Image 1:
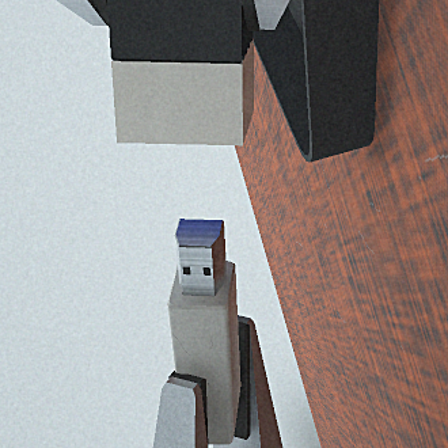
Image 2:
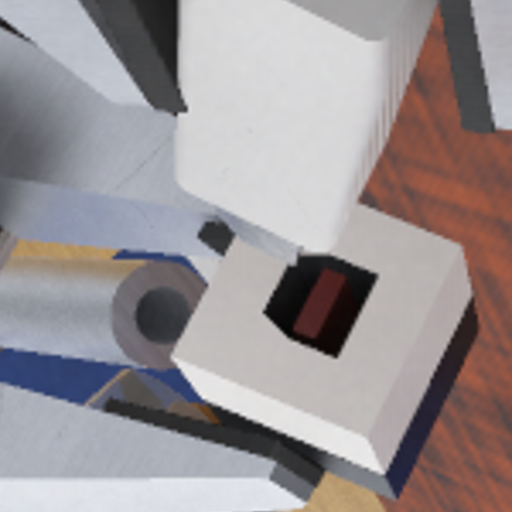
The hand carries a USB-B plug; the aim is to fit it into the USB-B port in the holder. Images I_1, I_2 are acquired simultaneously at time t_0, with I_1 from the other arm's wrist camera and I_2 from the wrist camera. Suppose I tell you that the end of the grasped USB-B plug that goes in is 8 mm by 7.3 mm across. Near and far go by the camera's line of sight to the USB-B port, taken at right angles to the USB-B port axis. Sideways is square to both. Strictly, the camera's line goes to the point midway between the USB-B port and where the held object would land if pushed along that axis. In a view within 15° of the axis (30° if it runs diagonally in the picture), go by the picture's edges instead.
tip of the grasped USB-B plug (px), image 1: (198, 232)
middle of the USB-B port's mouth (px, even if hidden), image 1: (190, 124)
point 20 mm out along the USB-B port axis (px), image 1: (194, 232)
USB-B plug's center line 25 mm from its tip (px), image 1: (206, 330)
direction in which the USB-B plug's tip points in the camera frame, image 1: [0.03, -0.84, -0.54]
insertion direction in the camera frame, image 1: [0.02, -0.95, -0.32]
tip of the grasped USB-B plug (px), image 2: (273, 203)
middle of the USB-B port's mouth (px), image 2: (318, 300)
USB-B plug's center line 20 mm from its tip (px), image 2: (289, 125)
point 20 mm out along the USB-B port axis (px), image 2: (279, 214)
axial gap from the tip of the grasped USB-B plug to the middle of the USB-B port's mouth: 19.3 mm
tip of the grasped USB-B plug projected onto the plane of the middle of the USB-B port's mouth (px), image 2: (311, 286)
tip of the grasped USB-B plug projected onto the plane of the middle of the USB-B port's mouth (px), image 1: (194, 127)
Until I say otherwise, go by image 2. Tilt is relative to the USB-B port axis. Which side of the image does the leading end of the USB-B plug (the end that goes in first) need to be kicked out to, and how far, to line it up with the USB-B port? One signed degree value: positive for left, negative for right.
-9°
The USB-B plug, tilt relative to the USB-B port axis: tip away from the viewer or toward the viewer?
away
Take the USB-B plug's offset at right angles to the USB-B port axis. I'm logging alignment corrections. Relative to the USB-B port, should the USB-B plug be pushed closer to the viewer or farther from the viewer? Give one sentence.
It should be pushed closer to the viewer.
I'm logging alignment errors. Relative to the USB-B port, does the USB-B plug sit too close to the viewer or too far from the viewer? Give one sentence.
It sits too far from the viewer.
